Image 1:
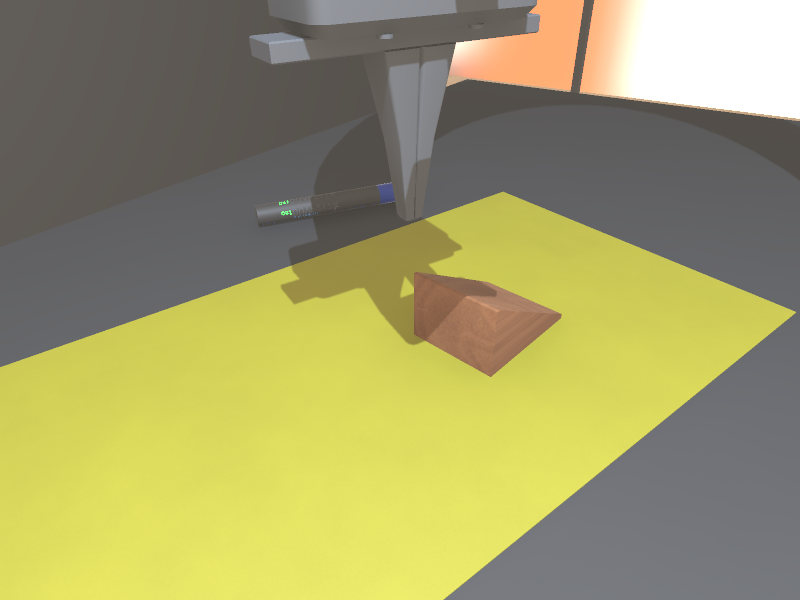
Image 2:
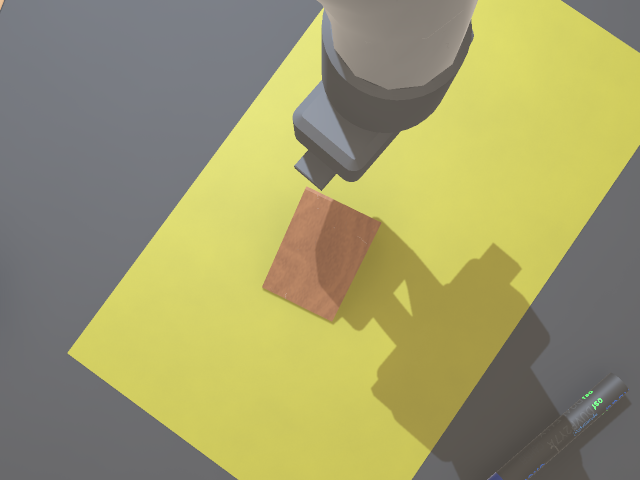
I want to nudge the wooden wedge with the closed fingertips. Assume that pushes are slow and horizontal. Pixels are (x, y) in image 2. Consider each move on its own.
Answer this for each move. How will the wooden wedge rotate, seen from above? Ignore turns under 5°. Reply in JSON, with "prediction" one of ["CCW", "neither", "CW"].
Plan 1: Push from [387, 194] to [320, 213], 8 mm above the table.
{"prediction": "CCW"}
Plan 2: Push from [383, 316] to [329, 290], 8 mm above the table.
{"prediction": "CW"}
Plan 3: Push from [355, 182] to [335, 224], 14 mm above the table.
{"prediction": "neither"}
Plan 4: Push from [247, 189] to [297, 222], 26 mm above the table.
{"prediction": "neither"}
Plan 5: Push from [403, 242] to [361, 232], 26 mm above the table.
{"prediction": "CCW"}
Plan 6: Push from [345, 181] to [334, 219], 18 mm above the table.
{"prediction": "neither"}
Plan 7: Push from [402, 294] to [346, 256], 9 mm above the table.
{"prediction": "neither"}
